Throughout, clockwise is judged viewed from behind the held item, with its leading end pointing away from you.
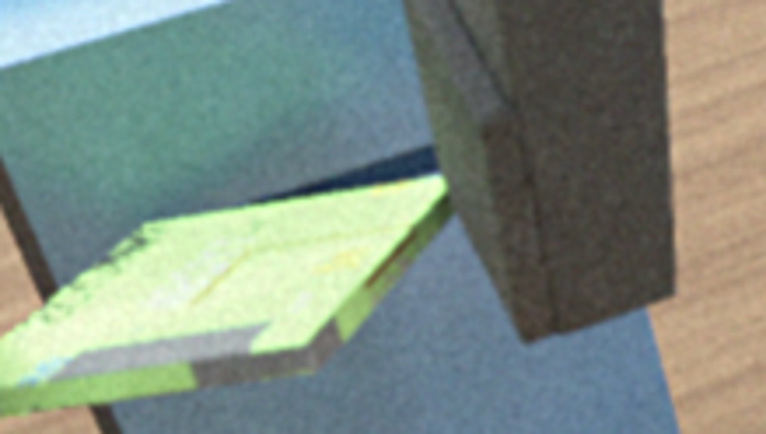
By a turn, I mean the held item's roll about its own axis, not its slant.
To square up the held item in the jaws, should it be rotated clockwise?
no
